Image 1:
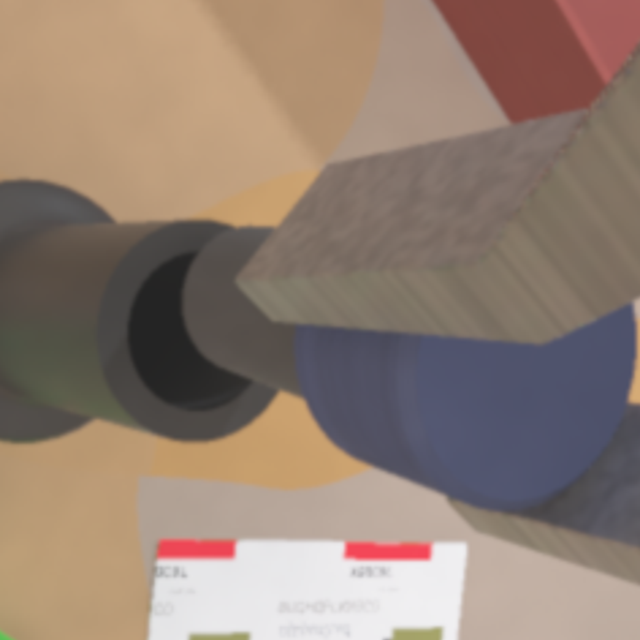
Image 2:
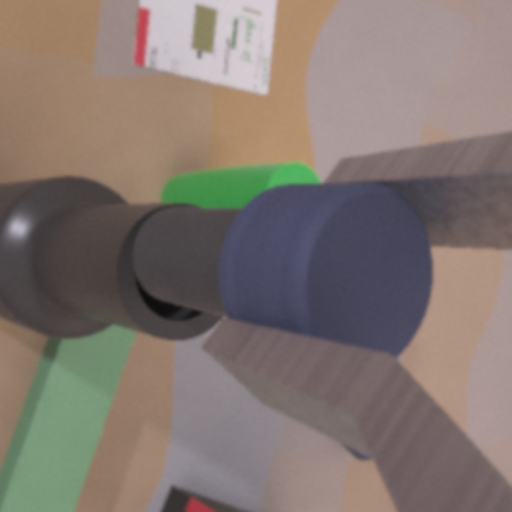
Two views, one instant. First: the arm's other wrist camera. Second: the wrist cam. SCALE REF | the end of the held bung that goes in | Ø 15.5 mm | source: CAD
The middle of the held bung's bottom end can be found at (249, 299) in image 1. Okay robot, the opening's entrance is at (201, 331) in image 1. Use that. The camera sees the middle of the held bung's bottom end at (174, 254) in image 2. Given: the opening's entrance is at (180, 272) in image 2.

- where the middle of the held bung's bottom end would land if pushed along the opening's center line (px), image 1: (228, 297)
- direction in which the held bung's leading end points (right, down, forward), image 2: [-0.58, -0.09, 0.81]

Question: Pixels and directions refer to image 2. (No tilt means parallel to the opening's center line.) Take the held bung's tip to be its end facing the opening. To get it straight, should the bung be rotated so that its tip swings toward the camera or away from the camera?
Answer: Away from the camera

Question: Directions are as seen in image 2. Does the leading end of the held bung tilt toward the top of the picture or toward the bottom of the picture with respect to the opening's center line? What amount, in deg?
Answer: 1° up
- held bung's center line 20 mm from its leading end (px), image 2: (251, 264)
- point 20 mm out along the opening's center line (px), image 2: (245, 280)

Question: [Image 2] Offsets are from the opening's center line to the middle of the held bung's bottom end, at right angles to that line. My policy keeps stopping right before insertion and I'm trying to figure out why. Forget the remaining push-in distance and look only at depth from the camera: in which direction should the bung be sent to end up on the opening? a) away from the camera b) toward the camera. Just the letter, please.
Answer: a

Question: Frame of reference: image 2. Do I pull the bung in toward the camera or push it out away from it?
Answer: Push it out away from the camera, 3.7 mm.

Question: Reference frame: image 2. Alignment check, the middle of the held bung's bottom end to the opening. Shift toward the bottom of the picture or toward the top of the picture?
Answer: down
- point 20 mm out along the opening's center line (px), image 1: (305, 343)
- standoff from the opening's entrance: 4.4 mm
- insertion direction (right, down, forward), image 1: [-0.52, -0.06, 0.85]
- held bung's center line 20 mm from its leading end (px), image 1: (357, 323)
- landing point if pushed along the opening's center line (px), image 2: (161, 253)

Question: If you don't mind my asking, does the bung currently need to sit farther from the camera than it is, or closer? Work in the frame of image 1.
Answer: closer
